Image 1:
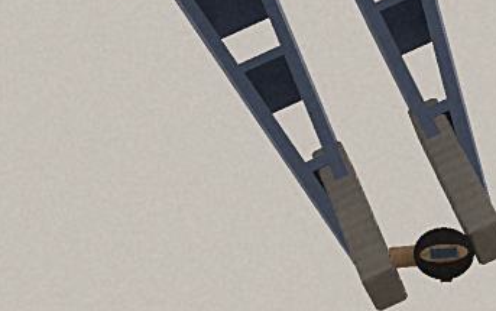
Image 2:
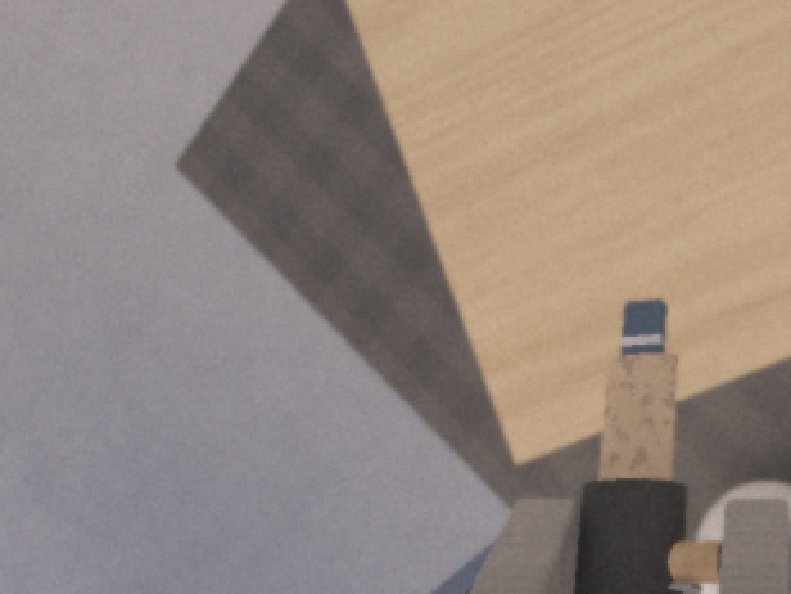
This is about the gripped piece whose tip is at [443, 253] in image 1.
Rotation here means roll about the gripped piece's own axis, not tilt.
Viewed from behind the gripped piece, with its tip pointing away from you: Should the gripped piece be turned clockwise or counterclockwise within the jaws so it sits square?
clockwise
